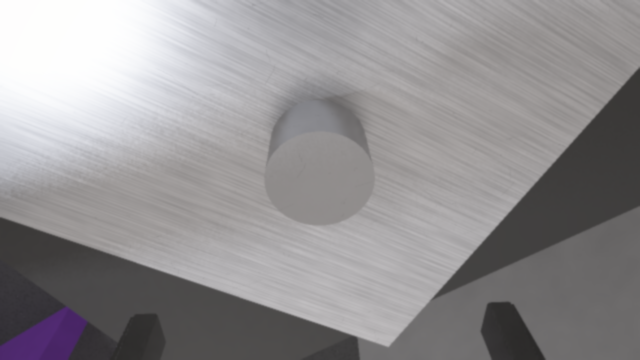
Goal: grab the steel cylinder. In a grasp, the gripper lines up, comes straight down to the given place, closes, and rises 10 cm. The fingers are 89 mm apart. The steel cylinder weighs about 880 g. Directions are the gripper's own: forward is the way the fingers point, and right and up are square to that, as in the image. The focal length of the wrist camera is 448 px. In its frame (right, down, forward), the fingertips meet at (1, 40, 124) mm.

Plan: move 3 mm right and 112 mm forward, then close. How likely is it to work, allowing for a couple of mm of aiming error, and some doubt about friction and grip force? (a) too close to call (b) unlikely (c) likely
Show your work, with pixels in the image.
Open fingertips: (232, 143) and (414, 137)
Their height above the table: 47 mm
Way in: clear.
Between the pads: nothing. They close 5 mm short of it.
Answer: b
